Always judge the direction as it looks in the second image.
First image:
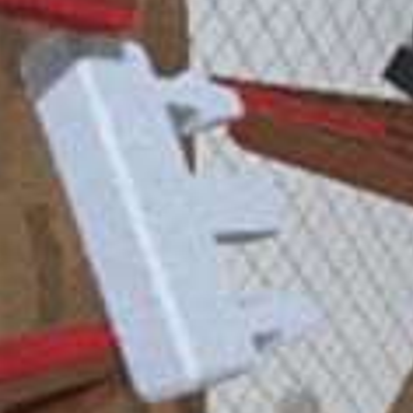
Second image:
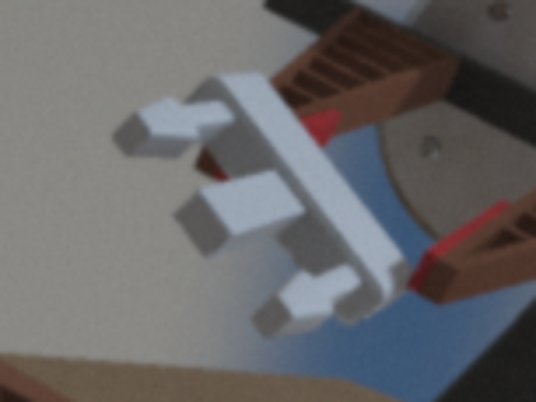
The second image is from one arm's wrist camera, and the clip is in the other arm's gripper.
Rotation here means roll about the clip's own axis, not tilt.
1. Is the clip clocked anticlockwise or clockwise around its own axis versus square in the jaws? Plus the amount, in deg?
clockwise, 23°
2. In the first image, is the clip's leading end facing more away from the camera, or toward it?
away
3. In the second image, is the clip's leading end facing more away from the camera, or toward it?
toward
